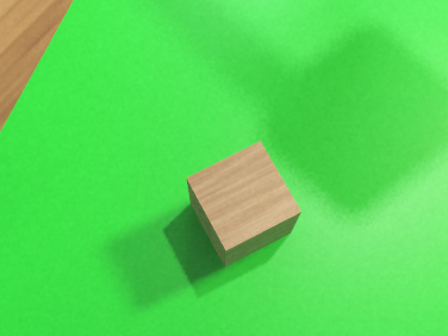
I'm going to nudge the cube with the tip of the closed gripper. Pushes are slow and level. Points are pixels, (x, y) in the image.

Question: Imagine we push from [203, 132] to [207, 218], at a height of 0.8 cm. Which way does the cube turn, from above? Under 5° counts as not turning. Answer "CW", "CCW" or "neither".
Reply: CCW
